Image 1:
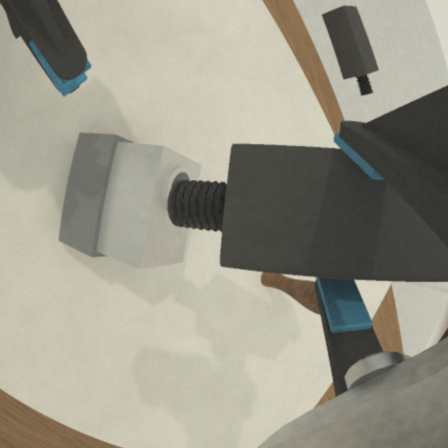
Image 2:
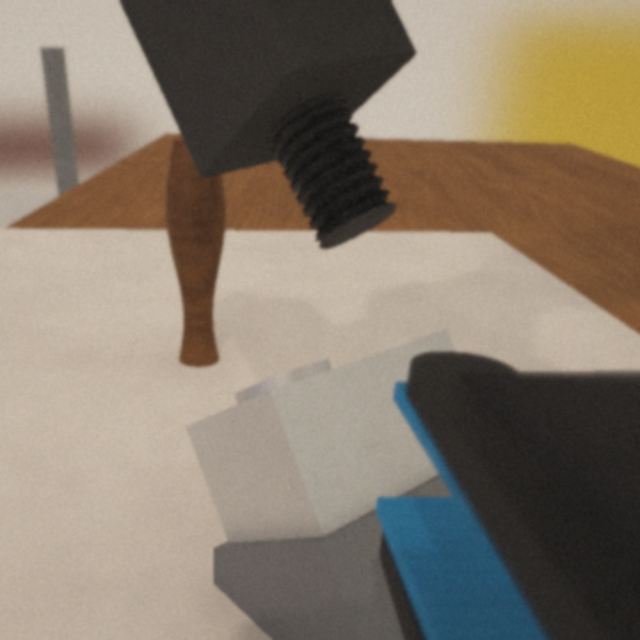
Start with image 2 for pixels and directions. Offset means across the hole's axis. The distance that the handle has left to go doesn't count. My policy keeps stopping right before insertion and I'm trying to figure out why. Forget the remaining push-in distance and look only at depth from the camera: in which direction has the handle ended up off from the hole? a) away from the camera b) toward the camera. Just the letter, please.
b

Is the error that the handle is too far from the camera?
No

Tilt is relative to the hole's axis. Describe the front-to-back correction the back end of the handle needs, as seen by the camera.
Leaning away from the camera

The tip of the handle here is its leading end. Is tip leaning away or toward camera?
away

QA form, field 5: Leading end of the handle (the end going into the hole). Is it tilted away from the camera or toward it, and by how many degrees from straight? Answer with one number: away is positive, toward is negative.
3°

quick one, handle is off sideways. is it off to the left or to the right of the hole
to the right

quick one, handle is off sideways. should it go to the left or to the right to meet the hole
to the left

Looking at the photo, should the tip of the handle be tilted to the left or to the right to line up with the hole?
To the left.

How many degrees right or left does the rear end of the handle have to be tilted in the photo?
5° right.

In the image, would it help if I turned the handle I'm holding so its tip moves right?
No
